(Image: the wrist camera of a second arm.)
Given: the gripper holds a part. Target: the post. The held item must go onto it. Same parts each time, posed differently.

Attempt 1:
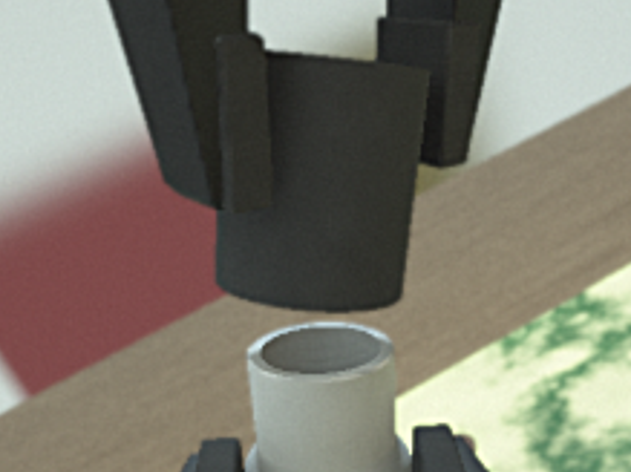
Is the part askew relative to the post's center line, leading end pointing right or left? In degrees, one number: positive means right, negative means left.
-8

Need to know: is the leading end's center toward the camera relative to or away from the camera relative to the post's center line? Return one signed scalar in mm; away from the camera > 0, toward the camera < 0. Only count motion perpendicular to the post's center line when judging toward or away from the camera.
1

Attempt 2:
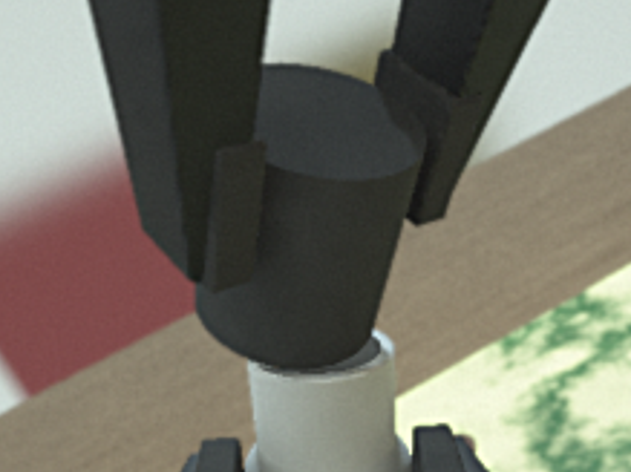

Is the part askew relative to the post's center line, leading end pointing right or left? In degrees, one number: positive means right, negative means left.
-12

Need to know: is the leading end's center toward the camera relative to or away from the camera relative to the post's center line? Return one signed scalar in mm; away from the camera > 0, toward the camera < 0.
3

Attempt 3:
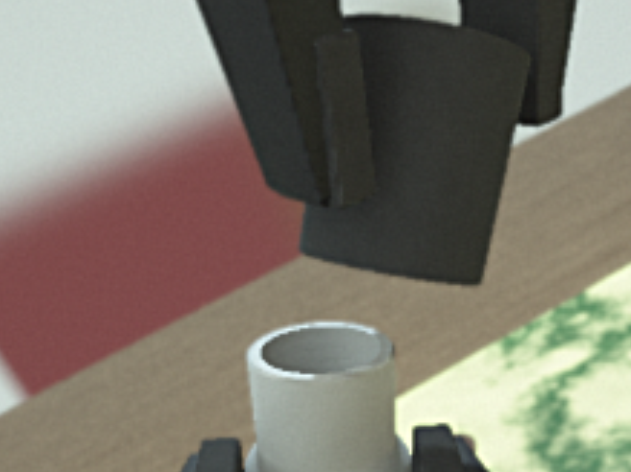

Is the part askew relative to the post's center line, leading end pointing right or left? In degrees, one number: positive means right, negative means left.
-12

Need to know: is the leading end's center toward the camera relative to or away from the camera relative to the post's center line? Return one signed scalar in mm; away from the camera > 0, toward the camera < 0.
3

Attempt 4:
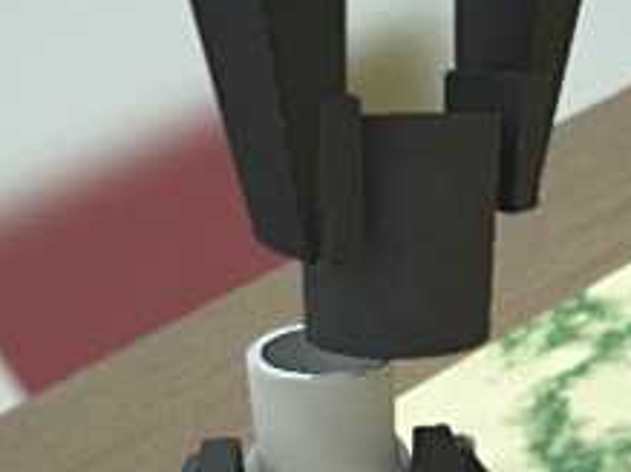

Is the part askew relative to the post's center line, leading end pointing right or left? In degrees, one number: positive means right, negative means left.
-1

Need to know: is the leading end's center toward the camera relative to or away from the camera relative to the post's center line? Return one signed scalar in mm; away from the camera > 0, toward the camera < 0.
0

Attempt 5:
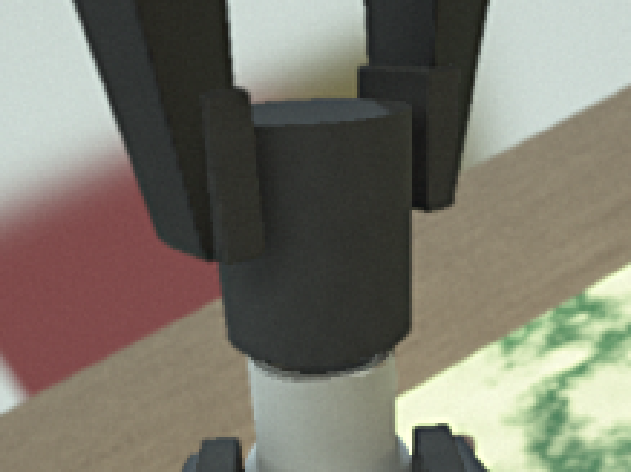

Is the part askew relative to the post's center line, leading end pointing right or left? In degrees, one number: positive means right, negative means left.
0

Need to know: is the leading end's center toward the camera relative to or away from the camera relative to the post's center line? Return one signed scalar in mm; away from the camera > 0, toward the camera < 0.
0
